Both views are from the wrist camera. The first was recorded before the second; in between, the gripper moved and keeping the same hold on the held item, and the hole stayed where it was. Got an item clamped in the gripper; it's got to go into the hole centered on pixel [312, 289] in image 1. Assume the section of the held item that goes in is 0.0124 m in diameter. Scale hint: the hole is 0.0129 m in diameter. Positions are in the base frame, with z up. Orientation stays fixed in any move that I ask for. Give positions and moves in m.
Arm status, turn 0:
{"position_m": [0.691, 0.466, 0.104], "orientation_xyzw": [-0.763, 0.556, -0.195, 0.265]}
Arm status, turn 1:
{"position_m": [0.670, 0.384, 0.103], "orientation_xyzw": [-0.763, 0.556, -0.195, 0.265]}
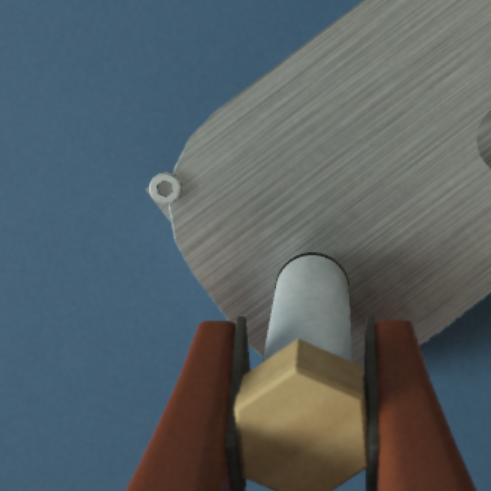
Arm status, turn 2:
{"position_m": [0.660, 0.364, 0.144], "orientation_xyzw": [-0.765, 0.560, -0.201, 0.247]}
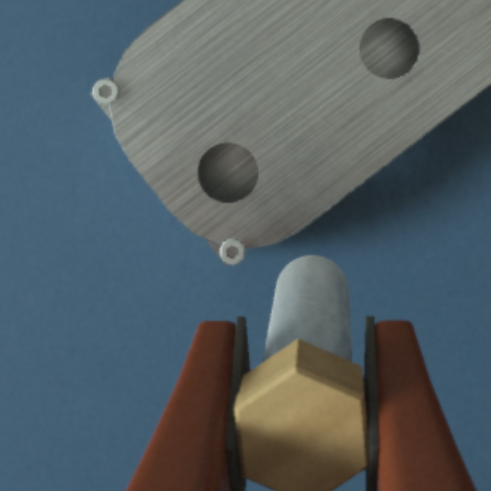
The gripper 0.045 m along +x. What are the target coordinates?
[0.705, 0.364, 0.144]
